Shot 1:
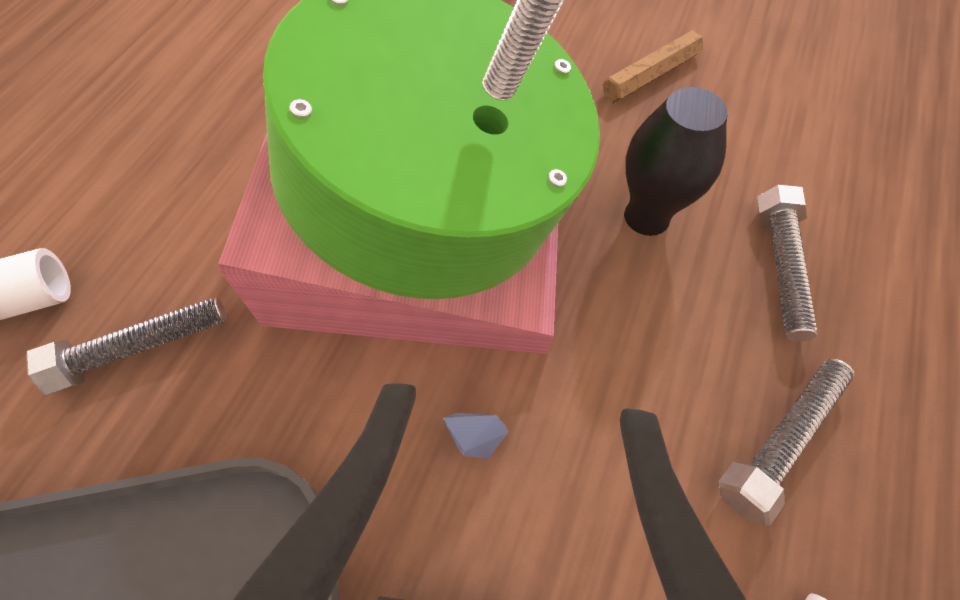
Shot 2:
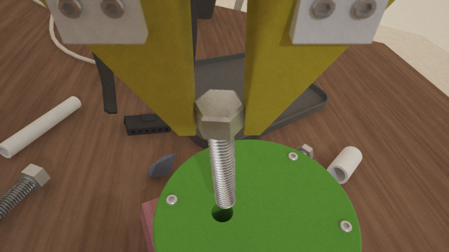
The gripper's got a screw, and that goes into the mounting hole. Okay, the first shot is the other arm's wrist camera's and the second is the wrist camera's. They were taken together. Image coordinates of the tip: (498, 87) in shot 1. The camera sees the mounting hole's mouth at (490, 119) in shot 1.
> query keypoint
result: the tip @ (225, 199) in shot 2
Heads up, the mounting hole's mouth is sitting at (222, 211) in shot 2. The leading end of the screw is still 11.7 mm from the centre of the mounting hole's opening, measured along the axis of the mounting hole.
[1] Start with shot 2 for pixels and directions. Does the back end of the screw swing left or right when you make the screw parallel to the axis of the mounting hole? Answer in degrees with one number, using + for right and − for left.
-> 3

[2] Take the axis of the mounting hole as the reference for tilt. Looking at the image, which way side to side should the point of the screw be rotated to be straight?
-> Left

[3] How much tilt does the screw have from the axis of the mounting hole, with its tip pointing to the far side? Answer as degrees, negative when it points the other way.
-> 0
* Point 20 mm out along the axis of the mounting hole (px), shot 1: (512, 67)
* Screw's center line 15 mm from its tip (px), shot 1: (518, 46)
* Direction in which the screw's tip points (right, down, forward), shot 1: [-0.30, 0.40, 0.86]
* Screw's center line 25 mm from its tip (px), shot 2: (223, 168)
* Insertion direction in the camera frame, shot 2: [-0.01, 0.70, 0.71]
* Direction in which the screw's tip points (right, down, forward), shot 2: [0.04, 0.70, 0.71]
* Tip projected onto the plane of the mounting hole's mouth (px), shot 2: (225, 212)
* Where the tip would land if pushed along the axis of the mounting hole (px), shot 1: (486, 117)
